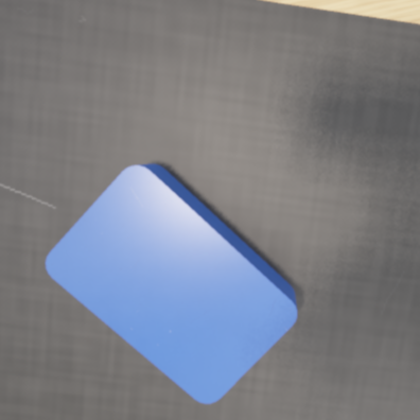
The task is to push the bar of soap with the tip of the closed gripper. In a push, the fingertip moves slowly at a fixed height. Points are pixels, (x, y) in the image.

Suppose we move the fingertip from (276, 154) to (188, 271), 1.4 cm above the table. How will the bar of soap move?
It slides along with almost no turn.
